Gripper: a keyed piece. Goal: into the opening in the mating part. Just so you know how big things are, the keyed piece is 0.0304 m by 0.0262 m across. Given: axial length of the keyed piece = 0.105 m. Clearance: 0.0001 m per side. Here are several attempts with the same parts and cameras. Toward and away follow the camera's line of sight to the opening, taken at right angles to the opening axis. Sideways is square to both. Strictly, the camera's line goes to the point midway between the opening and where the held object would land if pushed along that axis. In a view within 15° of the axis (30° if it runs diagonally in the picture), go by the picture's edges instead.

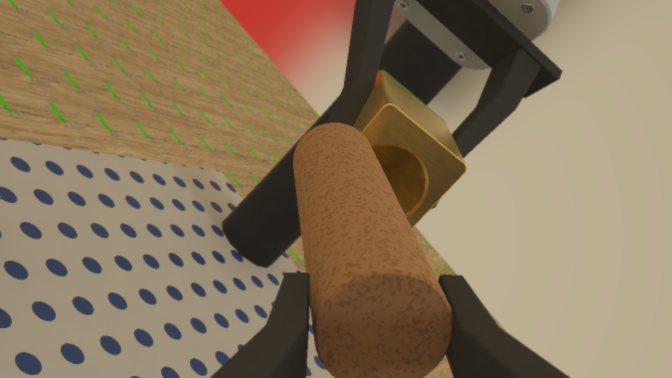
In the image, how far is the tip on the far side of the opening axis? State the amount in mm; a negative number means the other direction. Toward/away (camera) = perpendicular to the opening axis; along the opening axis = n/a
-10
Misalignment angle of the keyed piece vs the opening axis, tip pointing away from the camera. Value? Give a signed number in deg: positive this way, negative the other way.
2
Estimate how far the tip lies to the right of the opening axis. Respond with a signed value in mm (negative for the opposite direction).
-16
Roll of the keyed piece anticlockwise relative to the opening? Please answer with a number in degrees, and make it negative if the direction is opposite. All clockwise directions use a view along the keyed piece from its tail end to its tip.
31
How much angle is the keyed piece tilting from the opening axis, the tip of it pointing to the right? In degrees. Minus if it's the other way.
-5
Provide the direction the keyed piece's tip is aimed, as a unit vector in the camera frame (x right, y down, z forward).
[-0.12, -0.40, 0.91]

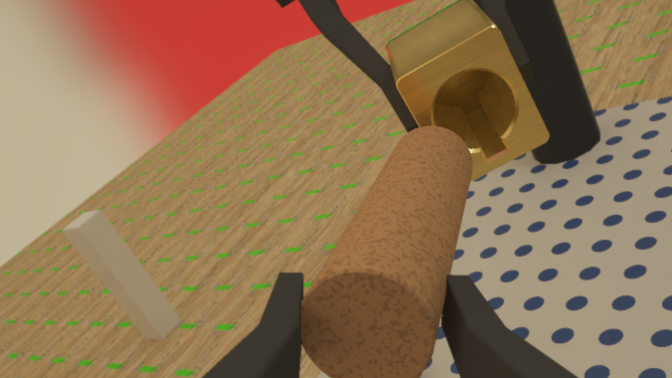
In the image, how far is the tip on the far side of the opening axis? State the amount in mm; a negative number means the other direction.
8
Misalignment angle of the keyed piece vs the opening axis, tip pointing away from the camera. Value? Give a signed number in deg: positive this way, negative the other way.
12
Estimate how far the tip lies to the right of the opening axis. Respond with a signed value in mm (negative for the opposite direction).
-19
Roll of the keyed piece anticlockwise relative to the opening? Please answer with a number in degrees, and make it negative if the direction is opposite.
-33
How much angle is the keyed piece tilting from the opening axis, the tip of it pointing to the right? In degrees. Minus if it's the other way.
10
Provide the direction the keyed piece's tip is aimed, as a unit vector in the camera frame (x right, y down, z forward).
[0.21, -0.39, 0.90]

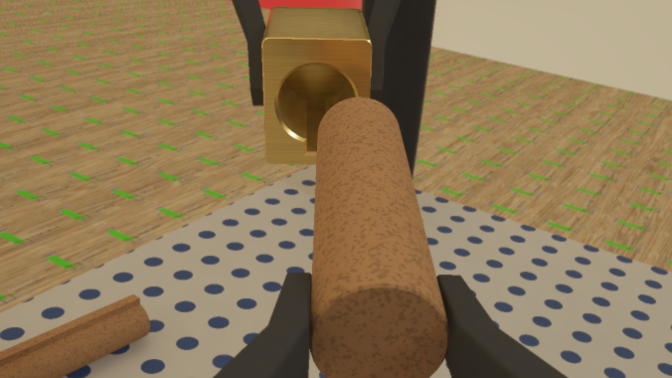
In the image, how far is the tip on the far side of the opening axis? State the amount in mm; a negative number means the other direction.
6
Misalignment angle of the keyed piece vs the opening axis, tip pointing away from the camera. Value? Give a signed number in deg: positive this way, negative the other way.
0
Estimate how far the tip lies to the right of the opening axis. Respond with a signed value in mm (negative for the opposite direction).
13
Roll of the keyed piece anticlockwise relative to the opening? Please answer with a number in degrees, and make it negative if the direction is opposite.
0
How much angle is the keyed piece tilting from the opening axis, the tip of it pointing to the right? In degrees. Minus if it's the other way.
1
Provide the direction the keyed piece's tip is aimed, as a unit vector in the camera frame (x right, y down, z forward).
[-0.04, -0.49, 0.87]

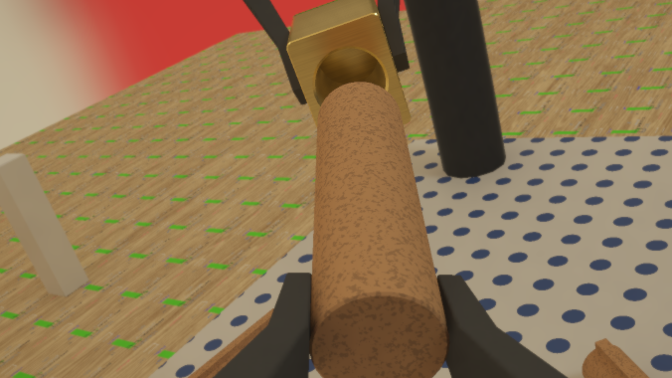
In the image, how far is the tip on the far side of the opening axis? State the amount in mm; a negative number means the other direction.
-2
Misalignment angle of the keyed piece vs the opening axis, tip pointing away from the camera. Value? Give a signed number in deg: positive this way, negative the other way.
-3
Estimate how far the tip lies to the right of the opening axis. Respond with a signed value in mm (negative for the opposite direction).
2
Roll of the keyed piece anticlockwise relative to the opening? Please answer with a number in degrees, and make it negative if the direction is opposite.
-35
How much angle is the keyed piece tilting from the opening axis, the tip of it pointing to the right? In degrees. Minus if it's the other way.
0
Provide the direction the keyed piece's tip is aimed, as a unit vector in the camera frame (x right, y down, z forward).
[-0.03, -0.54, 0.84]

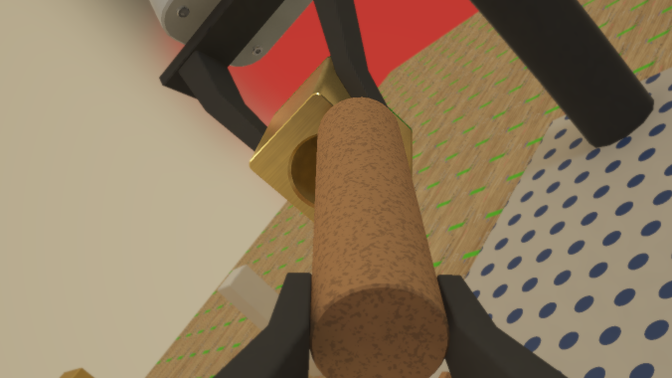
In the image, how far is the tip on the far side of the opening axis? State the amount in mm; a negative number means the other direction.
-15
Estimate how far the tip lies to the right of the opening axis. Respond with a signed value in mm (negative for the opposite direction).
6
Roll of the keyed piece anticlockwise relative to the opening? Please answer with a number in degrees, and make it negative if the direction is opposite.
-42
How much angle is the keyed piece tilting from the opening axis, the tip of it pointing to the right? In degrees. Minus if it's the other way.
-6
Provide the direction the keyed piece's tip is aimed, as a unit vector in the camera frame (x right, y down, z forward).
[-0.04, -0.49, 0.87]

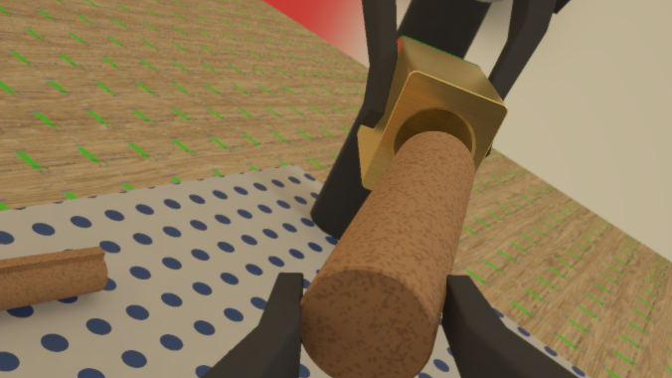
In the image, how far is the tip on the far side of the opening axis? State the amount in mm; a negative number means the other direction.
2
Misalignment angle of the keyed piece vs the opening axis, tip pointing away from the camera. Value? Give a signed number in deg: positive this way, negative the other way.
12
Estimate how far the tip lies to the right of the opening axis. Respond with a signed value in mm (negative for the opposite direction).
-2
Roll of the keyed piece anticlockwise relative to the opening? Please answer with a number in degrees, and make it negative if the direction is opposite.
20
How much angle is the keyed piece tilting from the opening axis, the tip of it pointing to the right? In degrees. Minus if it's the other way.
11
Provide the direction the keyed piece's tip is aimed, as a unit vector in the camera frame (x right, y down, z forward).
[0.22, -0.37, 0.90]

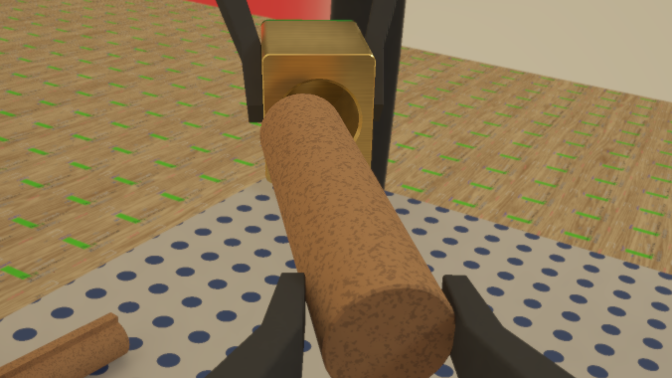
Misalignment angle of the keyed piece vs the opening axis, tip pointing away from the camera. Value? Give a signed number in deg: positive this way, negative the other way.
-1
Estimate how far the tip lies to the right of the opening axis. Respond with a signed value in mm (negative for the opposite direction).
-6
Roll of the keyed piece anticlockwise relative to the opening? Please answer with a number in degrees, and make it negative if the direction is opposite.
0
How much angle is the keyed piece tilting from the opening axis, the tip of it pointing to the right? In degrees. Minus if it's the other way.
-6
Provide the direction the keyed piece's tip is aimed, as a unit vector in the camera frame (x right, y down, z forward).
[-0.23, -0.50, 0.84]

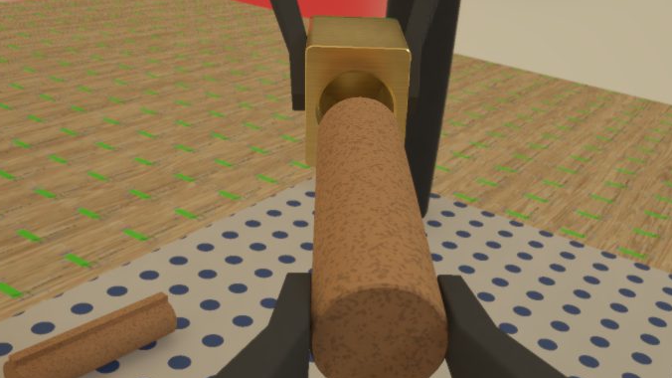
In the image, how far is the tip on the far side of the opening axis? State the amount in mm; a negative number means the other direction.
0
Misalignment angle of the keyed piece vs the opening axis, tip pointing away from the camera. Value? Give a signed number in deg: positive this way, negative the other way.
0
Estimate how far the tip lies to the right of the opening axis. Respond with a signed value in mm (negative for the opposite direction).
0
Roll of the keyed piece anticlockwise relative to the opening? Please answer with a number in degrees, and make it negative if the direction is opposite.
0
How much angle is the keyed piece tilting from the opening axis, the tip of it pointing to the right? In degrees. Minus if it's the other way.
0
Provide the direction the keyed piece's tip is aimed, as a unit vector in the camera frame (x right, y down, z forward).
[-0.04, -0.49, 0.87]
